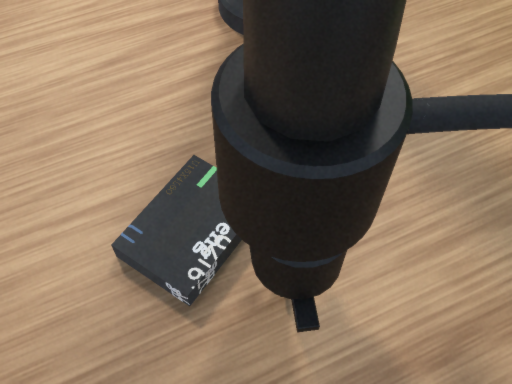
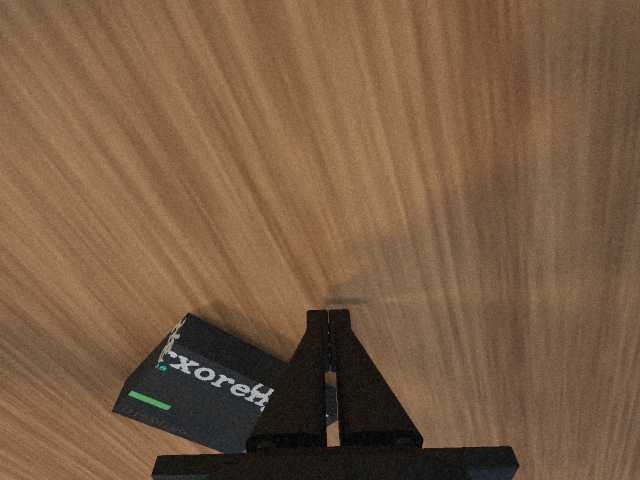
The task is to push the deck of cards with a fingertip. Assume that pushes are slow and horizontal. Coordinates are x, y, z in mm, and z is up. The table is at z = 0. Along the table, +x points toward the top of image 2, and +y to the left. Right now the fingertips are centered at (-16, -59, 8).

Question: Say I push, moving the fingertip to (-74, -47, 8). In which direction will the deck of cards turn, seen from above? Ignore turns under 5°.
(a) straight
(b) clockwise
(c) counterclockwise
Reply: b

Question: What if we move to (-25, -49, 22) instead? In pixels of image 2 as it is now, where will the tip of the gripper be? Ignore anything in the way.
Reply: (303, 359)
